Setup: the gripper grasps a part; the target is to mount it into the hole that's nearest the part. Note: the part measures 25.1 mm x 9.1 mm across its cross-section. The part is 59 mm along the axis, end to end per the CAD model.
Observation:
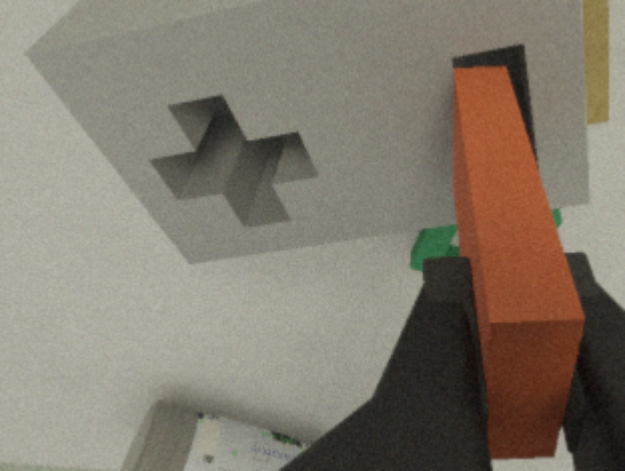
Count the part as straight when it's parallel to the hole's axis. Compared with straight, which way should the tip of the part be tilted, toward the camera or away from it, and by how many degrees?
Toward the camera, 5°

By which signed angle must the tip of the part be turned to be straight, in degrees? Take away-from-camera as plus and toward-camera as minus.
-5°

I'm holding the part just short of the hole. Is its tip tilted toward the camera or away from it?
Away from the camera.

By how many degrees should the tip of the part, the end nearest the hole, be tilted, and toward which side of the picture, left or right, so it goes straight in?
3° to the right

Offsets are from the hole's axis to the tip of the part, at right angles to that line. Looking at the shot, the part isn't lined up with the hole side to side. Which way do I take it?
Right

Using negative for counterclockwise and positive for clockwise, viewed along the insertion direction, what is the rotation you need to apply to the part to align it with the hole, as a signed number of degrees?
-11°

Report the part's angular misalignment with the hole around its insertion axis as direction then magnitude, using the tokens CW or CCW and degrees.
CW 11
